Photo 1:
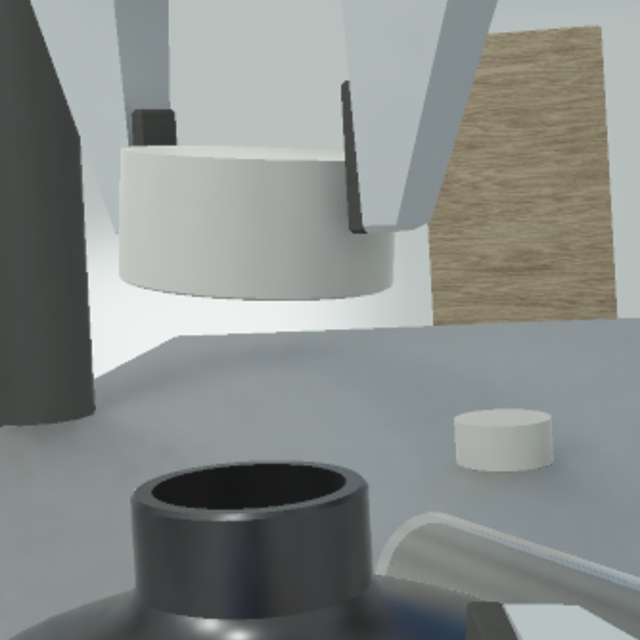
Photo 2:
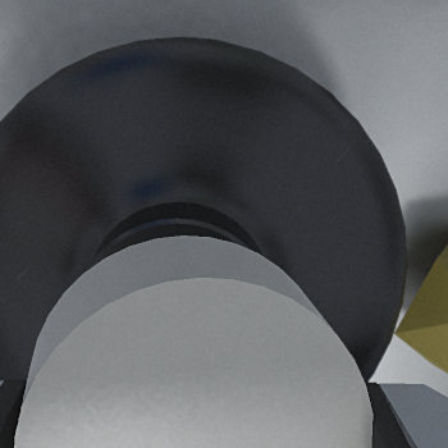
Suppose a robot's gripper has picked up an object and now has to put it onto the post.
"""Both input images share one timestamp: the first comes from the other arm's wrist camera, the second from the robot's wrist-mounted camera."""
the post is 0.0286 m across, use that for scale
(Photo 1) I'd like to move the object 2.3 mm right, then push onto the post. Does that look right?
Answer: No. That move goes the wrong way. Swing the object's tail end 5 degrees left and 4 degrees to the far side, pivoting on its leading end. Shift the object 2.3 mm left. Then slide it straight on.
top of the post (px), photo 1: (248, 485)
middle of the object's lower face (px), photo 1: (255, 279)
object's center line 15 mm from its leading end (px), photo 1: (259, 154)
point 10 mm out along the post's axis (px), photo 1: (244, 402)
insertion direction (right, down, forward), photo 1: [0.06, 1.00, 0.01]
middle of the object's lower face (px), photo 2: (182, 381)
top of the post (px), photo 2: (176, 318)
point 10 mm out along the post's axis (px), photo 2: (175, 346)
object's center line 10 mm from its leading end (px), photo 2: (192, 425)
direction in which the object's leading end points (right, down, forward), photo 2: [-0.13, -0.13, 0.98]
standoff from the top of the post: 24.6 mm
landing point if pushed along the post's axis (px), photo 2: (185, 304)
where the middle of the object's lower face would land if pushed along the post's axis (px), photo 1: (267, 482)
